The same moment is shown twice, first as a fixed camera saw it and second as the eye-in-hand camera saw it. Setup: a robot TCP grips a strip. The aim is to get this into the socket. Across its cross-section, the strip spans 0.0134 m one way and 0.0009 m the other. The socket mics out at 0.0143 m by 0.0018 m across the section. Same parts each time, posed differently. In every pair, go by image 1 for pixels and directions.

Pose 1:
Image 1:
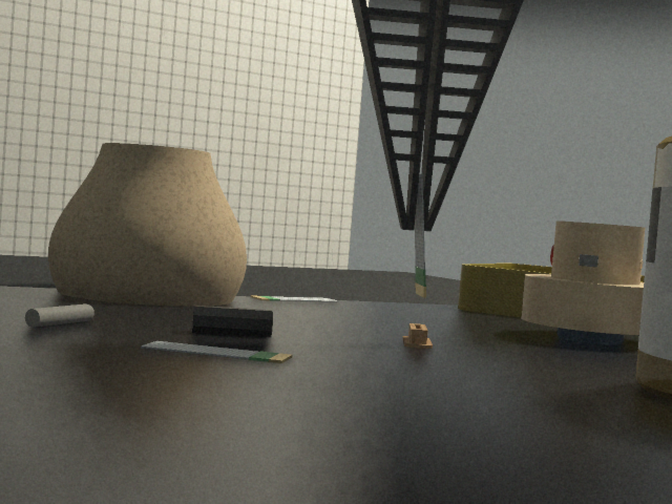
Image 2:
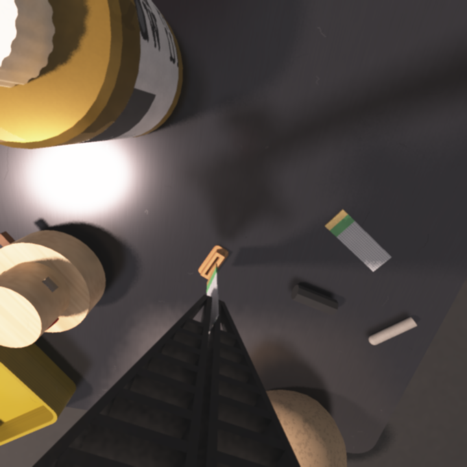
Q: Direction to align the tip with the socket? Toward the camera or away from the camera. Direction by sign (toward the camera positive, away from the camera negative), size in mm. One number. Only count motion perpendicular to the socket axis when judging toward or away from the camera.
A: -2
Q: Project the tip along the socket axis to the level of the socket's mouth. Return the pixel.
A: (418, 327)
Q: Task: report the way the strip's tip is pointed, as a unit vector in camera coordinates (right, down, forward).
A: [0.03, 1.00, 0.08]

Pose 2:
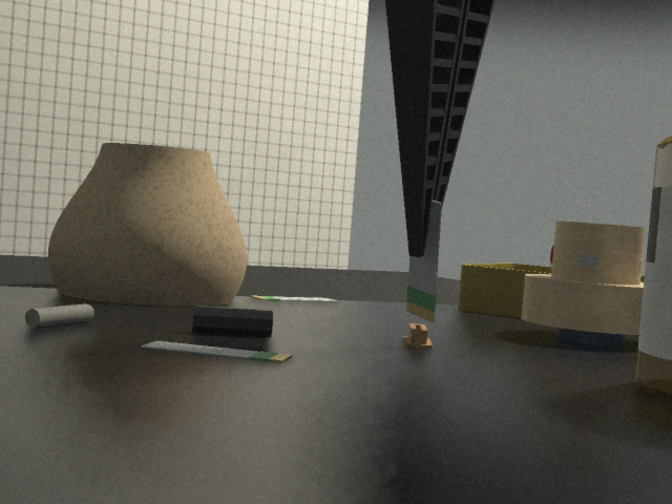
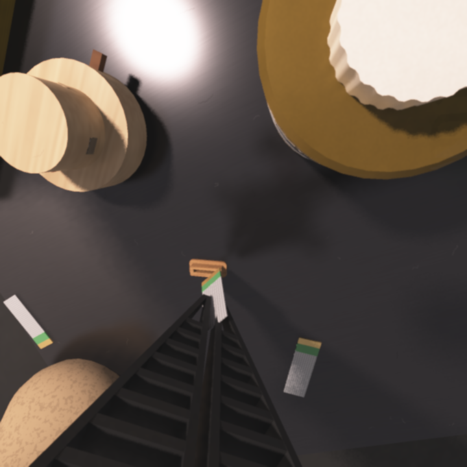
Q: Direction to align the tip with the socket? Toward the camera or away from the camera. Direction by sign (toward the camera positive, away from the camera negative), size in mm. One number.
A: -4
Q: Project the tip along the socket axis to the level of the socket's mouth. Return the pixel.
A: (419, 328)
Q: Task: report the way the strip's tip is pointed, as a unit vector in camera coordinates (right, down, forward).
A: [-0.03, 0.95, 0.31]

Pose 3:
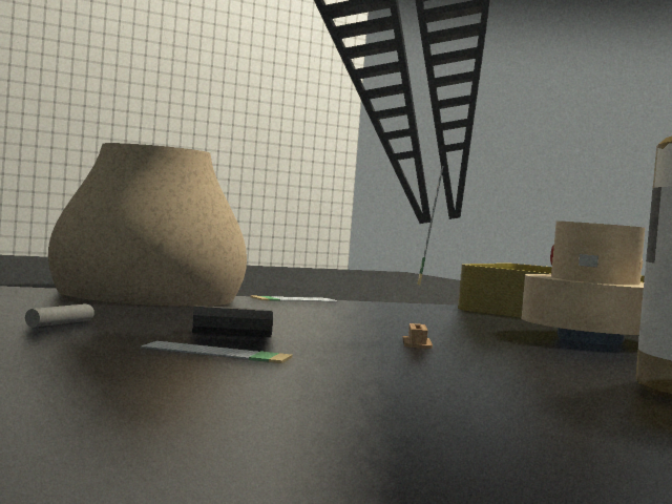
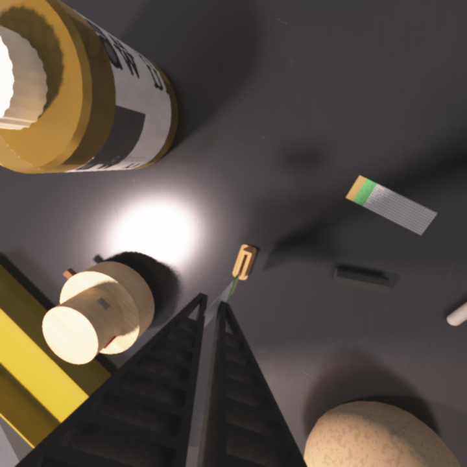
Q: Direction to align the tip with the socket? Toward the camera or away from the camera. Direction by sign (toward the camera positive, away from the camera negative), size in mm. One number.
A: 4
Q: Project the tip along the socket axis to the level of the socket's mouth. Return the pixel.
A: (415, 325)
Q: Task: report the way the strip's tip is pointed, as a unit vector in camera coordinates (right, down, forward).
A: [-0.20, 0.98, -0.01]

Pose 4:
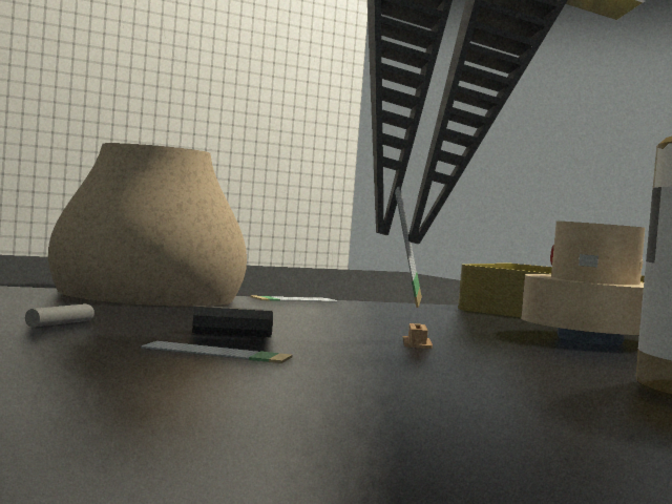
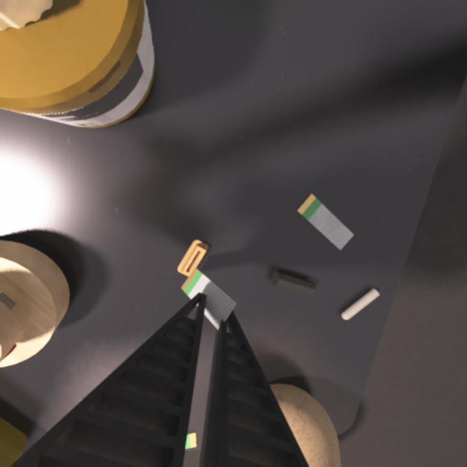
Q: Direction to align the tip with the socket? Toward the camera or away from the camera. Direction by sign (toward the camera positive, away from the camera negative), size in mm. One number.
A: 7
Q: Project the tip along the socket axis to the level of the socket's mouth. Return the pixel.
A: (417, 324)
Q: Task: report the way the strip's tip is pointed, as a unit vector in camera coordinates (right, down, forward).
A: [0.19, 0.96, 0.20]
